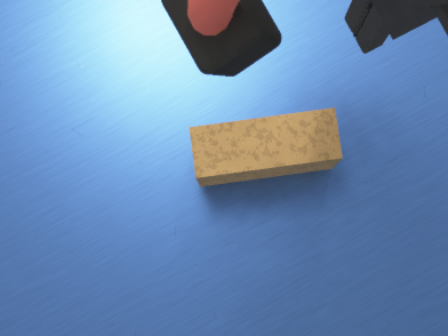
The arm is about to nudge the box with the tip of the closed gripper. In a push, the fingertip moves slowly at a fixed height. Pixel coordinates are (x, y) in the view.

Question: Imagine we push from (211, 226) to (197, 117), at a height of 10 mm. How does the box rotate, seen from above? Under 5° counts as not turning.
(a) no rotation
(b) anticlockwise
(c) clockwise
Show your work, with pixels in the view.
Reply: In the view, it goes mostly up.
The center of mass is at (264, 149).
The push's line passes left of the center of mass.
Pushing up, left of the center of mass, turns it clockwise.
Answer: c
